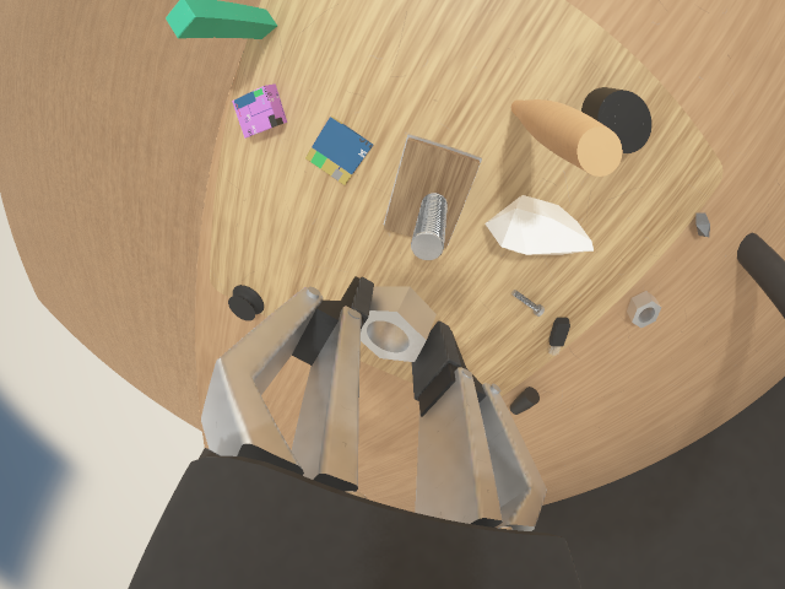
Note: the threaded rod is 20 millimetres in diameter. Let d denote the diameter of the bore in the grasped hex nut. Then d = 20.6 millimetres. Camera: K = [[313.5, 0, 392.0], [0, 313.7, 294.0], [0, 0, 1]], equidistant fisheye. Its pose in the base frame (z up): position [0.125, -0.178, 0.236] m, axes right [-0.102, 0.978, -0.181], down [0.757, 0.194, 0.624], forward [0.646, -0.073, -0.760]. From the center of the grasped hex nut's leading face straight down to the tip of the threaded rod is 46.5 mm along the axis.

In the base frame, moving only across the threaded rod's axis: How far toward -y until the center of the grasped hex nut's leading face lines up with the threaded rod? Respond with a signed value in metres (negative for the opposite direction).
-0.0069
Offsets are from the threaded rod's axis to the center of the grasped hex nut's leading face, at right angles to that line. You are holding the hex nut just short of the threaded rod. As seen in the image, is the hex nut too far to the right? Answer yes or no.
No
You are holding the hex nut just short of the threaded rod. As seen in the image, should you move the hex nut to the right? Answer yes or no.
Yes
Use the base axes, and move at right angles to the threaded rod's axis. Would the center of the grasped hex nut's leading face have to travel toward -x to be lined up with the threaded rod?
Yes
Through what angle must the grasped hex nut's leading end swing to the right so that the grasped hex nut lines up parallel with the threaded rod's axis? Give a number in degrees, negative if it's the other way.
-9.8
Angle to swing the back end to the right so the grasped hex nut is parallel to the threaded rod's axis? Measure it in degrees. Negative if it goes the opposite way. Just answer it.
9.8
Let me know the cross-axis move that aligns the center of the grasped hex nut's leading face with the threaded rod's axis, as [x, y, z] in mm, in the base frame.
[-11.1, 6.9, 0.0]
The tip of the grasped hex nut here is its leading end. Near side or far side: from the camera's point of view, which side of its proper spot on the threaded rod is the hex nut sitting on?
Far side
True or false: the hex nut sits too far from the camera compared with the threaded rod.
True
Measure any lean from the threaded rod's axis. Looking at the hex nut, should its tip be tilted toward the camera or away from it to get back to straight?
away
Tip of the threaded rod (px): (427,247)
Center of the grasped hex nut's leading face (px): (400,312)
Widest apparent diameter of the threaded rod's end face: 31 px
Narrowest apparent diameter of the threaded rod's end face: 27 px
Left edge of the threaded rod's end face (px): (411,244)
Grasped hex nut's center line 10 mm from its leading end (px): (393,326)
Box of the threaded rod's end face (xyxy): [411, 233, 442, 260]
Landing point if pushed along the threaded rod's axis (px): (412,260)
